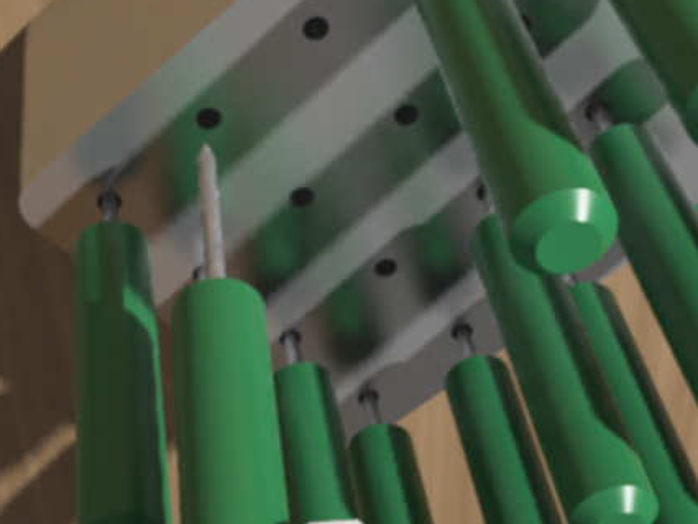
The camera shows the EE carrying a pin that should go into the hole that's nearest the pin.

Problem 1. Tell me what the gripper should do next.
Tilt the pin's back end 2° to the right, pivoting on its tip. Move the pin 1 mm to the right and 5 mm further from the camera. Then push it straight in.
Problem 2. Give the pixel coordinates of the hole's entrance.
(208,118)
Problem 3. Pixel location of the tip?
(205,144)
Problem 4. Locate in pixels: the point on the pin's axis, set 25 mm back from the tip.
(215,276)
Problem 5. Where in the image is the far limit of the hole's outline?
(210,129)
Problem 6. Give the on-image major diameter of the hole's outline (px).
26
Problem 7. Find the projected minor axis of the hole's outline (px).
22
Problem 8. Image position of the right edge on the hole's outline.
(221,116)
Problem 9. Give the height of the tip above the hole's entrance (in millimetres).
12
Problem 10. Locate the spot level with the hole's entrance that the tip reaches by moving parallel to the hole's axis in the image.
(197,89)
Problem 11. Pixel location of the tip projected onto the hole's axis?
(216,173)
